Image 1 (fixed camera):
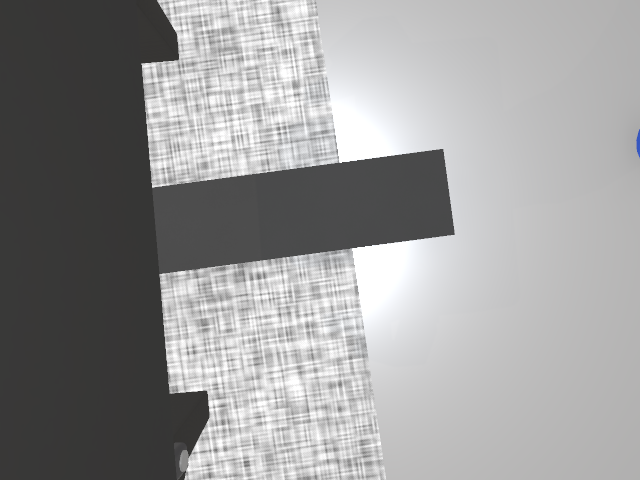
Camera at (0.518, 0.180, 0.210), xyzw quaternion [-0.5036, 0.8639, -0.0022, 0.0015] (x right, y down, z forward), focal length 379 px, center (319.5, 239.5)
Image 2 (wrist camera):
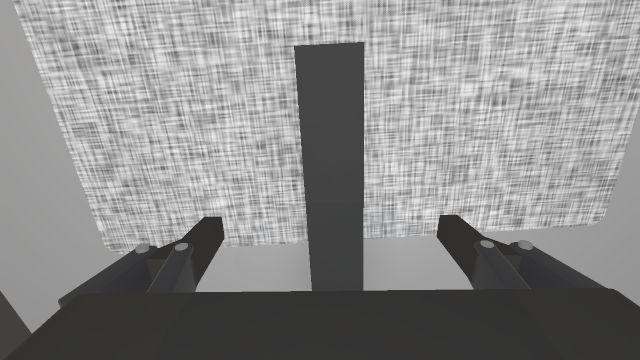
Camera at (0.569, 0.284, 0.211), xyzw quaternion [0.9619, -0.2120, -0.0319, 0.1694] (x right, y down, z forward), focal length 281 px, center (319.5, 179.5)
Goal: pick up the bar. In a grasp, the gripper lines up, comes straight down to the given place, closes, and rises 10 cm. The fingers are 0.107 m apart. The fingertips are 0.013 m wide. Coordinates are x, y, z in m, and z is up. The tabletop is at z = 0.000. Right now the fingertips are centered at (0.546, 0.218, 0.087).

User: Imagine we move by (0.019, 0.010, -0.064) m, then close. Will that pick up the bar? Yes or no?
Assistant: No

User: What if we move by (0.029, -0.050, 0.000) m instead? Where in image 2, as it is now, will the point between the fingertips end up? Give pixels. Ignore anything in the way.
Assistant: (417, 281)

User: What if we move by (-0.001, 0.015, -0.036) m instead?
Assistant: (316, 178)

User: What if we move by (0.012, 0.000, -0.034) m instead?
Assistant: (346, 191)

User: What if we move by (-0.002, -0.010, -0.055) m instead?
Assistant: (330, 200)
